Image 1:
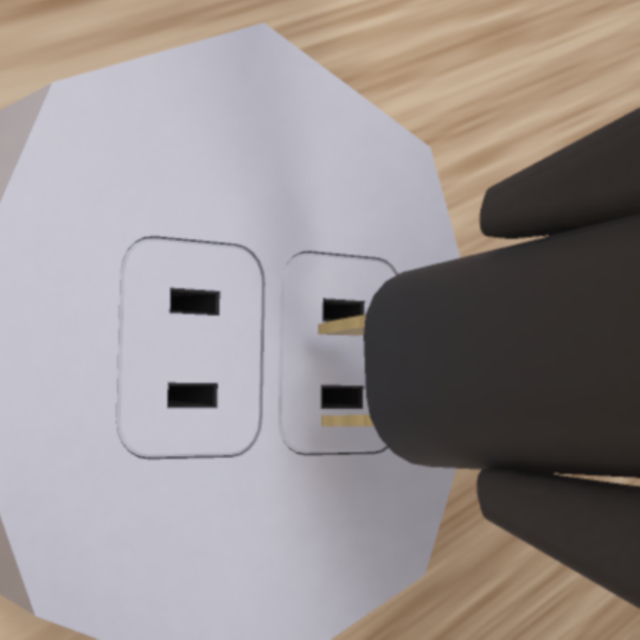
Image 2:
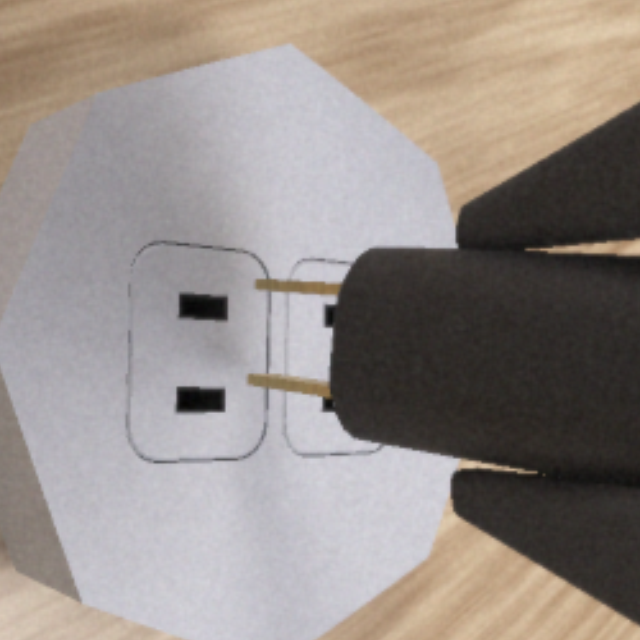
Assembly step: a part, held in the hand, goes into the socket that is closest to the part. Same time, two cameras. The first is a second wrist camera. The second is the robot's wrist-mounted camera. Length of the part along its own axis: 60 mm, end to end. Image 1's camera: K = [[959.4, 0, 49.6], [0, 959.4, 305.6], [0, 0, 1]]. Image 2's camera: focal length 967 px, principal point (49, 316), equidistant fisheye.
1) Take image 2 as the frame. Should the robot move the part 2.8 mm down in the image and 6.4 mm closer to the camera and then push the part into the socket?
No. Tilt the part's tail end 5° up in the image and 9° closer to the camera, pivoting on its tip. Then make that move, and slide it straight in.

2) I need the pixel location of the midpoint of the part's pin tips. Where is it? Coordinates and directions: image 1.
(337, 375)

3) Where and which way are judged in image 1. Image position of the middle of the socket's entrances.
(343, 353)

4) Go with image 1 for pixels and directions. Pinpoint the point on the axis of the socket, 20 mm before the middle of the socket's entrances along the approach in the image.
(454, 356)

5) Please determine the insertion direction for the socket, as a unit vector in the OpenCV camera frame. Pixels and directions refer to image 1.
[-0.45, 0.03, 0.89]

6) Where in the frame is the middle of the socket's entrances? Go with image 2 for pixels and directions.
(202, 353)

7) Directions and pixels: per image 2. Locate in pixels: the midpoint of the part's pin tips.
(264, 332)

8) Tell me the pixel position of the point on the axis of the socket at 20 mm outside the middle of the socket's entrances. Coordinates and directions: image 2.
(298, 354)

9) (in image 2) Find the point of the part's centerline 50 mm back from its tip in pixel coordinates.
(613, 369)

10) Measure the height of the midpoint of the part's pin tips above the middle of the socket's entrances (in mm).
5.7 mm

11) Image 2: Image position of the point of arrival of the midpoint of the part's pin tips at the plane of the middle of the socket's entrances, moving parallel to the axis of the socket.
(239, 332)

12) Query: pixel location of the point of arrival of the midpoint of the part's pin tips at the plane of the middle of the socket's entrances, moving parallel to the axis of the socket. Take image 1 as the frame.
(309, 374)
